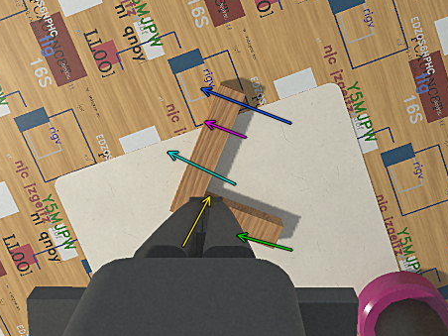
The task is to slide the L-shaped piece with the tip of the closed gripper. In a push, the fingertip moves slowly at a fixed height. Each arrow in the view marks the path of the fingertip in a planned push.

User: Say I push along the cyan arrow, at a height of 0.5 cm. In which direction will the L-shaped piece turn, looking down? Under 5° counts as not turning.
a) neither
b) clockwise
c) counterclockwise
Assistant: a
